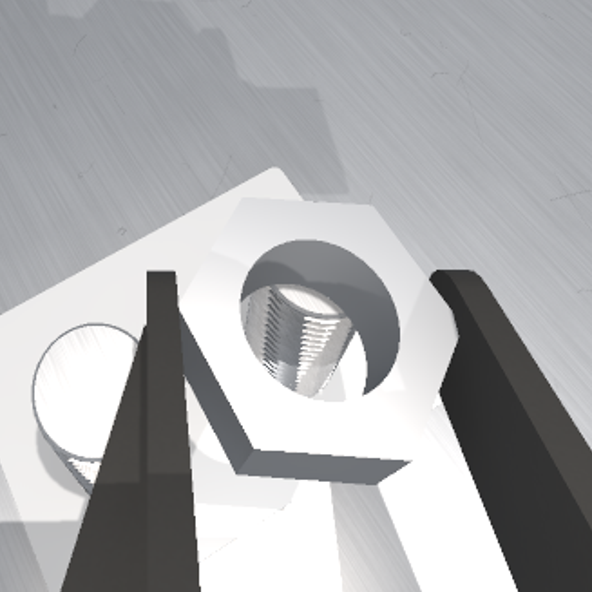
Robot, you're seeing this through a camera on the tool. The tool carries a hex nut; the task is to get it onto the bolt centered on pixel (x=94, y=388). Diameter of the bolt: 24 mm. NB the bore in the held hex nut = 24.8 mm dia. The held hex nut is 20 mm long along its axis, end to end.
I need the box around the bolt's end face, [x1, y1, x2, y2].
[34, 325, 154, 457]

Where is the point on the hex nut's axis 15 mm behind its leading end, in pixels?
(312, 326)

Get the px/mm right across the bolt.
5.5

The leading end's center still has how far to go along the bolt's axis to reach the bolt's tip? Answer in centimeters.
Unclear from nearly end-on: probably 0.00 to 1.40 cm. A look from the side would settle it.

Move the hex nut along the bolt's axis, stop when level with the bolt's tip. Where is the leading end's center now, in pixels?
(292, 360)

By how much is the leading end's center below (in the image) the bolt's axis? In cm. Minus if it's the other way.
-0.40

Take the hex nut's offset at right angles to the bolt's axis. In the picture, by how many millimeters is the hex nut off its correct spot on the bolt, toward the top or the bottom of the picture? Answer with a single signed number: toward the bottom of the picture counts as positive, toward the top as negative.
-4.0 mm

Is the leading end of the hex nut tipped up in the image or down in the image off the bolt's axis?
Down

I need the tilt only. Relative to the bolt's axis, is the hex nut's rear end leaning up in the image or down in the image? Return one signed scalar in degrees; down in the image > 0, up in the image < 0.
-1.6

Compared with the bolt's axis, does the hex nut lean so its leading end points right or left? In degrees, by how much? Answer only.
5.2° left

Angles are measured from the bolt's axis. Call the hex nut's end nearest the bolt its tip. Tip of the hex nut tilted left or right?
Left
